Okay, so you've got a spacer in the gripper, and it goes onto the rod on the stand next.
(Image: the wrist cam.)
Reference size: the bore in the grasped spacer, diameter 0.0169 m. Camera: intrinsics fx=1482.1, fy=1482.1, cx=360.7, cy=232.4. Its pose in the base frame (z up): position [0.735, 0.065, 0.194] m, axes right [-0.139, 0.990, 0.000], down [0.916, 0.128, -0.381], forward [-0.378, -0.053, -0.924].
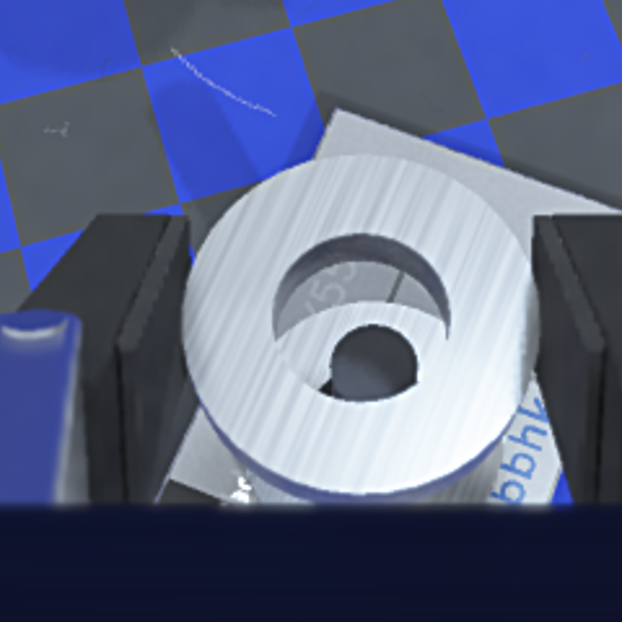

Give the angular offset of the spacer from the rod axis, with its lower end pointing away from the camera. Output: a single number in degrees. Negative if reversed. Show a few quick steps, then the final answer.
If it were straight, the spacer would be seen about 18° from end-on
It's seen about 19° from end-on
Its tail end leans 19 - 18 = 1° away from the camera, so its lower end points toward the camera
Final answer: -1
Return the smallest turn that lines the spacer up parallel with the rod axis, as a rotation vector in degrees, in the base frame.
[0, 0, 0]
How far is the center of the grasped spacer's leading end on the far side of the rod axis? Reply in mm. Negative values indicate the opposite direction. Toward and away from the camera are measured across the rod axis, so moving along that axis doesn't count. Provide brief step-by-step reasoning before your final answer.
Lower end at (361, 340), rod at (373, 366)
Gap along the axis ≈ 17.9 mm
Pushed straight on, it lands at (361, 391)
Its miss has a component of 25.8 px toward the camera
Scale that way ≈ 8.73 px/mm
Offset = 25.8 / 8.73 = 3.0 mm
Final answer: -3.0
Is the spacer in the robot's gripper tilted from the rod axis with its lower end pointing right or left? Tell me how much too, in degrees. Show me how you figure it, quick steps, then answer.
Lower end at (361, 340)
10 mm back along its center line: (361, 306)
If it were straight, that would be at (361, 306)
The difference has a component of 0.5 px right
At about 10.82 px/mm, that's 0.5 / 10.82 = 0.0 mm
Its tail end leans asin(0.0 / 10) = 0° that way
Final answer: 0°
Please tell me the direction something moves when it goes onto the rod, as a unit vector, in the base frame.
[0.00, 0.00, -1.00]
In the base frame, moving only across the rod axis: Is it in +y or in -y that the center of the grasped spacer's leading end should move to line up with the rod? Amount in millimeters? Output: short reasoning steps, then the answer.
Move right ≈ 1.4 mm, along [-0.12, 0.99, 0.00]
Move away from the camera ≈ 3.0 mm, along [-0.99, -0.12, 0.00]
y: 1.4 × 0.99 + 3.0 × -0.12 = 1.0 mm
Final answer: +y, 1.0 mm
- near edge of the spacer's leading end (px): (358, 510)
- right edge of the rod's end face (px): (418, 366)
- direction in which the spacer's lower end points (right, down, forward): [0.00, 0.39, 0.92]
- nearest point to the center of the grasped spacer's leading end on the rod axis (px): (375, 312)
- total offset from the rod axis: 3.3 mm
